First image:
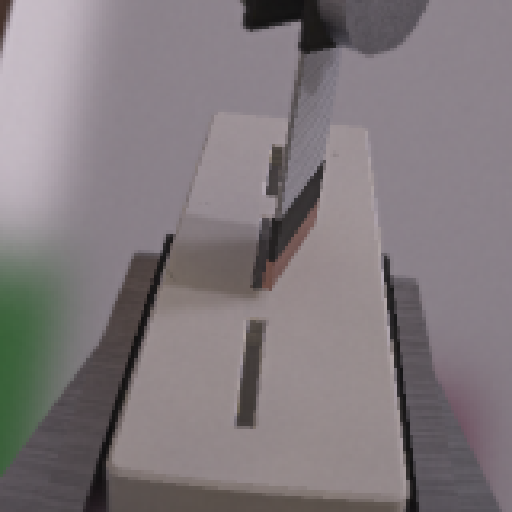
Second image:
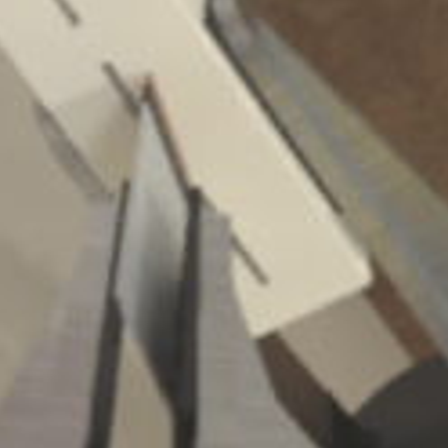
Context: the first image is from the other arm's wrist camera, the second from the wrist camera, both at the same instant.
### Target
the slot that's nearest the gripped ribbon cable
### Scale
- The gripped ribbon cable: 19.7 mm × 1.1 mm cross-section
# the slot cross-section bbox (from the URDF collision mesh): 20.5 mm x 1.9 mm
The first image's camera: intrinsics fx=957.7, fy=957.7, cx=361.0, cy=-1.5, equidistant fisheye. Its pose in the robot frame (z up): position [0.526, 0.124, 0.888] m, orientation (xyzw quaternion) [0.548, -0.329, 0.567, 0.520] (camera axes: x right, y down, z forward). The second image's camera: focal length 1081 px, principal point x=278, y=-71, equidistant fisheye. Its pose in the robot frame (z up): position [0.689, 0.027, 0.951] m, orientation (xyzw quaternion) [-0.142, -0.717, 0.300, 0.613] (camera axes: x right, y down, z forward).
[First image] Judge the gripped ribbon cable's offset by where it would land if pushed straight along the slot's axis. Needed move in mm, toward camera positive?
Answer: -3.5 mm

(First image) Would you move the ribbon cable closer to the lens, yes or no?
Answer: No

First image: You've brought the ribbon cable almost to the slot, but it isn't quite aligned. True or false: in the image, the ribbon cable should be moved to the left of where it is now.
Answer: True

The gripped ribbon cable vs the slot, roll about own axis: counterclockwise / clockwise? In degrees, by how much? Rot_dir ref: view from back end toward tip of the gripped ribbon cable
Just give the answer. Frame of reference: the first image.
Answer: 15 degrees clockwise

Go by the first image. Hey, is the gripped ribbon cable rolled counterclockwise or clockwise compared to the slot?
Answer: Clockwise

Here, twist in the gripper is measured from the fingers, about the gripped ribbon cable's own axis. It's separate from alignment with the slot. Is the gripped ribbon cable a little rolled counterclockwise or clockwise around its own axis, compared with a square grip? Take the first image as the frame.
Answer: Counterclockwise

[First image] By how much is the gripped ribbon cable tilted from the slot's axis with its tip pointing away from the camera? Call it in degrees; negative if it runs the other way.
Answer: 2

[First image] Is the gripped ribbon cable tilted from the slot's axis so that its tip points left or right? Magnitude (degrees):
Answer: 3 degrees left
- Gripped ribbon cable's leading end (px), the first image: x=290, y=253
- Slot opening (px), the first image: x=264, y=250
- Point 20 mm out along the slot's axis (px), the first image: x=277, y=112
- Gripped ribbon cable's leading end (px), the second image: x=168, y=127
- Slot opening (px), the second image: x=139, y=115
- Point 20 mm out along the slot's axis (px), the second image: x=121, y=179
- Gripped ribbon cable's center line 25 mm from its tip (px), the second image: x=160, y=213
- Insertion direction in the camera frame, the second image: [0.01, -0.30, 0.95]
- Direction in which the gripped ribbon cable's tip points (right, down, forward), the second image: [-0.05, -0.30, 0.95]
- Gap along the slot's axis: 1.7 mm
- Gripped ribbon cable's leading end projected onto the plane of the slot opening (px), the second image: x=169, y=122
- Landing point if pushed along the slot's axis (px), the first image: x=289, y=264
